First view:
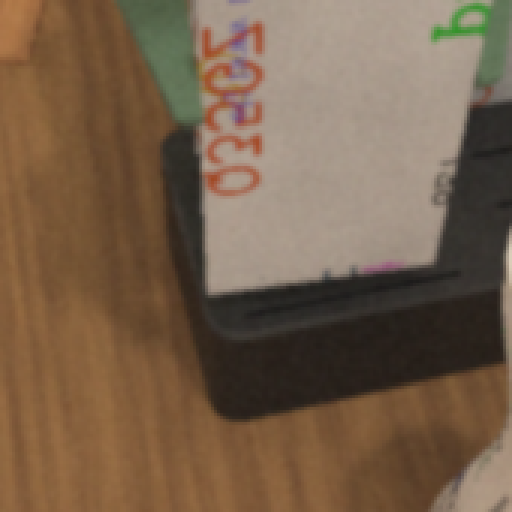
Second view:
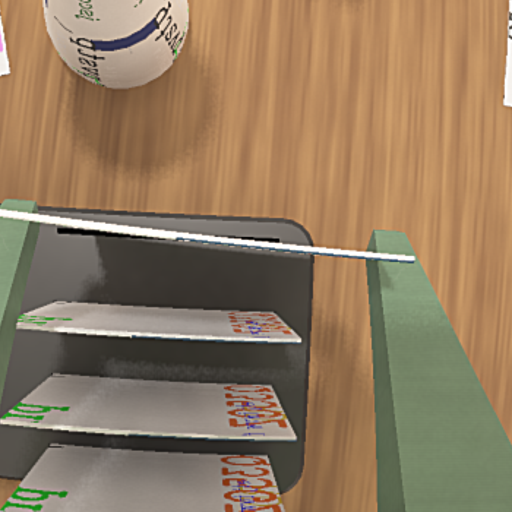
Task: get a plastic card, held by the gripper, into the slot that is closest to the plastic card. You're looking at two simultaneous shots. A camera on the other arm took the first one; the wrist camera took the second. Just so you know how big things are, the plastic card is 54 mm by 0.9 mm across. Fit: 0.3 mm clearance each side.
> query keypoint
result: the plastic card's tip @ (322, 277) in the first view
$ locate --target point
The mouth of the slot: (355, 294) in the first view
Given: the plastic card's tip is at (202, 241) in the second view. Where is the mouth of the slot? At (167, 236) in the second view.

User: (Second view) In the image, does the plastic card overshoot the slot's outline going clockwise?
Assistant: Yes.
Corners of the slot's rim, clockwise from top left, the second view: (60, 227), (276, 238), (276, 244), (60, 233)
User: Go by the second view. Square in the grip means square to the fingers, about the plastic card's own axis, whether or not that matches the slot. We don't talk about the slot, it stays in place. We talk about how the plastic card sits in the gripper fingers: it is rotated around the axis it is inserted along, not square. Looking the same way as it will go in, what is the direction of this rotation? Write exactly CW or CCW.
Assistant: CW
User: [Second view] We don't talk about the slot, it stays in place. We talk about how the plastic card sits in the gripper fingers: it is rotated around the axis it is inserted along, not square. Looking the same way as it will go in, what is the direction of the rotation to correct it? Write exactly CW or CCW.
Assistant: CCW
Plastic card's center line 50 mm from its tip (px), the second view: (202, 240)
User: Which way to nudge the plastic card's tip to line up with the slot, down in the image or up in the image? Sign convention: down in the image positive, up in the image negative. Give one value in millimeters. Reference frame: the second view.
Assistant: -1.1
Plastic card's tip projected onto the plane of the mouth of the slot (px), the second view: (202, 241)
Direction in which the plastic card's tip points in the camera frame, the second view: [-0.02, 0.16, 0.99]
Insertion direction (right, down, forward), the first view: [-0.06, 0.61, 0.79]
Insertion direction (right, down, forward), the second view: [-0.02, 0.16, 0.99]
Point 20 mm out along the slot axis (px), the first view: (362, 242)
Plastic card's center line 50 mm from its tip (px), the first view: (336, 126)
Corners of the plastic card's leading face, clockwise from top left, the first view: (213, 291), (426, 261), (427, 264), (213, 294)
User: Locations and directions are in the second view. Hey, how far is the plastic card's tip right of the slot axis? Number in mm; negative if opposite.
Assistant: +8.6
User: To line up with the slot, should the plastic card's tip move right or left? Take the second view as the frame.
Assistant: Left
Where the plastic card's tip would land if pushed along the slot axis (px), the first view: (320, 298)
